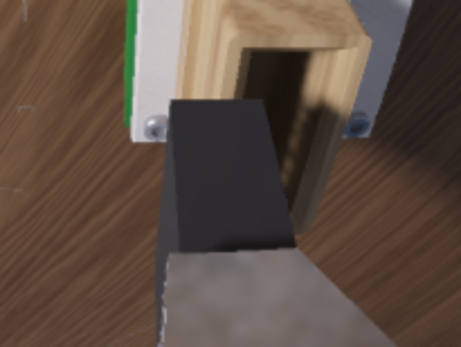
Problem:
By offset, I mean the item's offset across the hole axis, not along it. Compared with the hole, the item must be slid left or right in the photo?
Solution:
Right
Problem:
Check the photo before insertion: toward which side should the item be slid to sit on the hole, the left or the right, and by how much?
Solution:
The right, 12 mm
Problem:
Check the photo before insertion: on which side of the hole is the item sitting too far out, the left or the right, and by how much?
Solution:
The left, 12 mm
